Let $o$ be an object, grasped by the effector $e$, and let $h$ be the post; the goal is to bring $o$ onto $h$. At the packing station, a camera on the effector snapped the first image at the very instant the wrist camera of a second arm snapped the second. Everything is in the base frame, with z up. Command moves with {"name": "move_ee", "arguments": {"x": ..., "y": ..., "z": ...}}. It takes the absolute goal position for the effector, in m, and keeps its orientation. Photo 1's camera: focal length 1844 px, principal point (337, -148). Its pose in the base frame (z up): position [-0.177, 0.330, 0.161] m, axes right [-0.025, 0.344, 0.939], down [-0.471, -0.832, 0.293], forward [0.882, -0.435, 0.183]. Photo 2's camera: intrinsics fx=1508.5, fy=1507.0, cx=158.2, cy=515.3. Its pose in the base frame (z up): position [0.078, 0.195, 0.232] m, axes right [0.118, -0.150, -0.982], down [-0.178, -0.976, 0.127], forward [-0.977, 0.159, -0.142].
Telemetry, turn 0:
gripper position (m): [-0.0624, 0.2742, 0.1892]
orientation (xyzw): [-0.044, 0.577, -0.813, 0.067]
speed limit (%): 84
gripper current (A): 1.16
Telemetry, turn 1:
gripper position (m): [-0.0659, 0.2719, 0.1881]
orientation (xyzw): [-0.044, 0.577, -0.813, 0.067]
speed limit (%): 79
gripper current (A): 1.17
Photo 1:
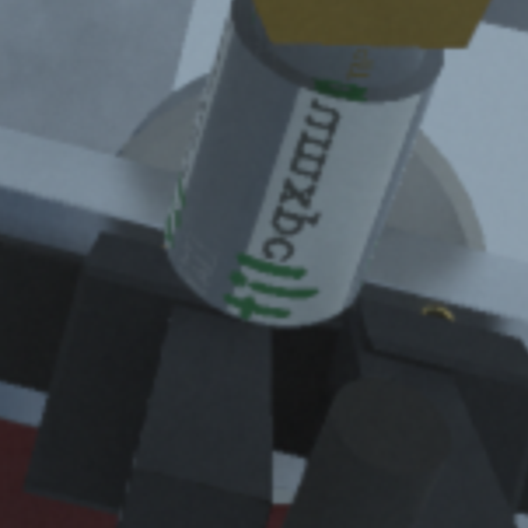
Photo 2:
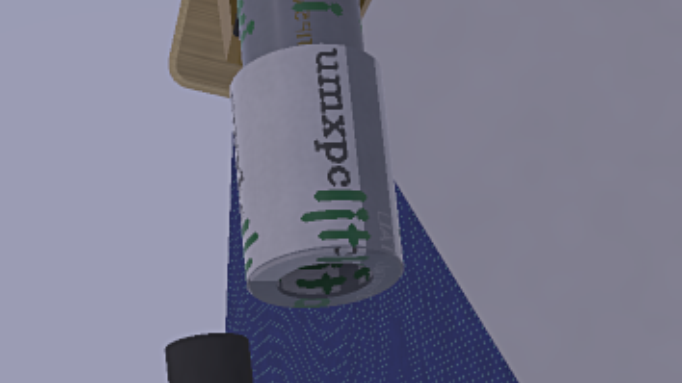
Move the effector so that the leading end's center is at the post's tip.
{"name": "move_ee", "arguments": {"x": -0.0789, "y": 0.2702, "z": 0.1986}}
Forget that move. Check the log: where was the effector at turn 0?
[-0.0624, 0.2742, 0.1892]
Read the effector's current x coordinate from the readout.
-0.0659 m
